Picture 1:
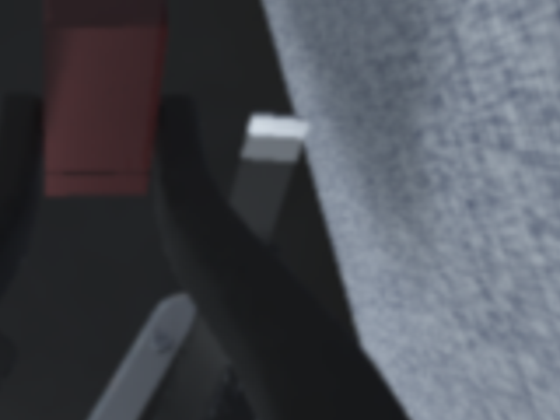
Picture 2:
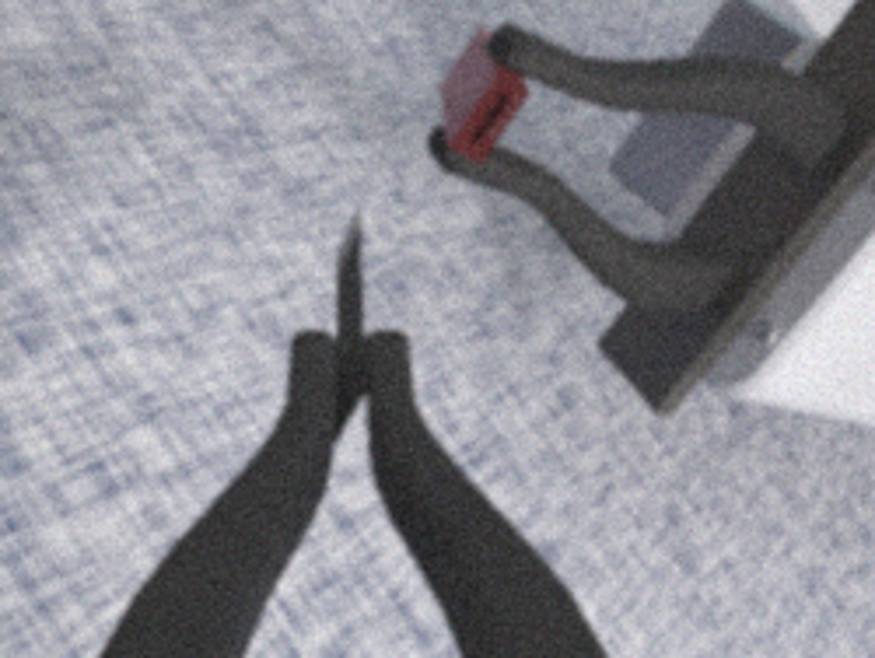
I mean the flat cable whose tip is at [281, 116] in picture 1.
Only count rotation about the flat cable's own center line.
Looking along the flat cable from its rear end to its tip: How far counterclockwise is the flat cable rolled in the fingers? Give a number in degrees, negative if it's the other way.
-26.6
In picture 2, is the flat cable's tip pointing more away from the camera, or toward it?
Away
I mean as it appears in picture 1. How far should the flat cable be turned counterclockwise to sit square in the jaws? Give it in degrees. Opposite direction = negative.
-26.6
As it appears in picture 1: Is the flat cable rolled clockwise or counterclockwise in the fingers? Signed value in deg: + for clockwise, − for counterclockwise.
-26.6
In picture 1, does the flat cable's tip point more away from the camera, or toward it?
Toward
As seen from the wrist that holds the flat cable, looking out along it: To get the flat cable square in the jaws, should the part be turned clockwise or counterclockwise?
Counterclockwise
